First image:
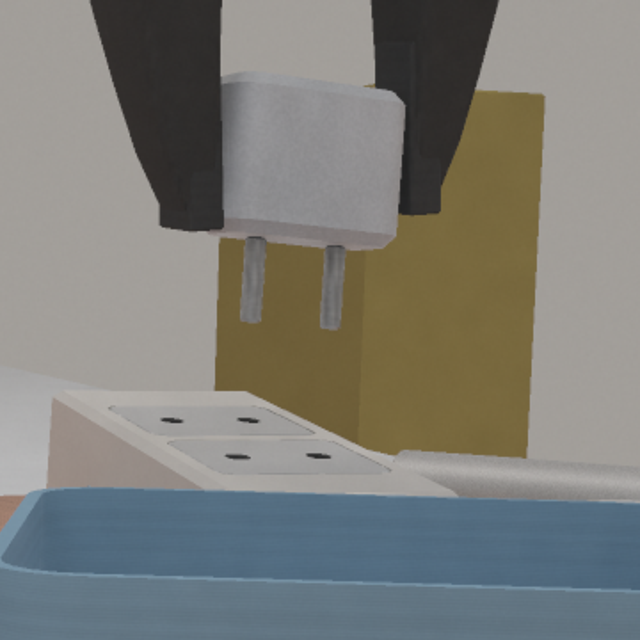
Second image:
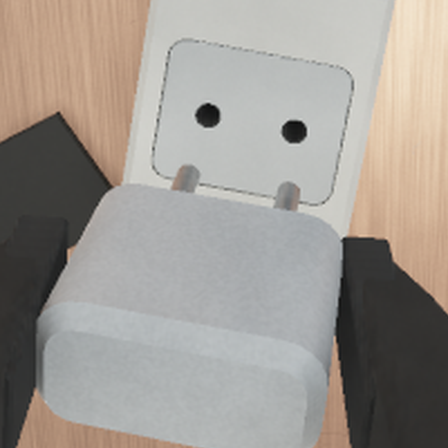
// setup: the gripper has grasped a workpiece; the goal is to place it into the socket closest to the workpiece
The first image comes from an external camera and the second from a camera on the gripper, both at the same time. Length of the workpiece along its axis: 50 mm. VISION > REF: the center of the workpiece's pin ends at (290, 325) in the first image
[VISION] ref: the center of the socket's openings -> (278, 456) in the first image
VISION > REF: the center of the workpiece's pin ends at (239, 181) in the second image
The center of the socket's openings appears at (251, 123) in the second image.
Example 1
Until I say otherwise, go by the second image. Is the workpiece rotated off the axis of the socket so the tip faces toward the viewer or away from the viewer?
toward
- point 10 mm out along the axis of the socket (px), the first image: (282, 410)
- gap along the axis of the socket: 28.0 mm
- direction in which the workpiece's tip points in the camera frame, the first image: [-0.07, 1.00, 0.06]
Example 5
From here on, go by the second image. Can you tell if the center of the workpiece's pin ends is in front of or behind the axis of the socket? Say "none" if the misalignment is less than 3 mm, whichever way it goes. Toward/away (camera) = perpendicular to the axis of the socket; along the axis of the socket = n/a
none
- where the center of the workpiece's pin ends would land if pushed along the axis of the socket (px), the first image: (278, 456)
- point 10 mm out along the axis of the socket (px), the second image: (247, 142)
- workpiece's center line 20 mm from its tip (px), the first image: (297, 229)
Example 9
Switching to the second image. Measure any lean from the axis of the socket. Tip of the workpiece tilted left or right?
Right
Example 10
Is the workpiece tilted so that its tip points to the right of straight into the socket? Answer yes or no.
yes
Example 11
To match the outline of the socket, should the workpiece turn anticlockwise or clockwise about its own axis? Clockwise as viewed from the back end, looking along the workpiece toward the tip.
clockwise
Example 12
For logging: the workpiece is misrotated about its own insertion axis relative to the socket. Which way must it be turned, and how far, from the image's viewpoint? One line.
clockwise 3 degrees
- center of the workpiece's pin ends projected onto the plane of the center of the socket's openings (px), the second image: (251, 124)
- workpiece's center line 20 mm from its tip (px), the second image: (217, 252)
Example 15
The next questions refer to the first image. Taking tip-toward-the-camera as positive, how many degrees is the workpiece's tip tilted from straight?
11 degrees
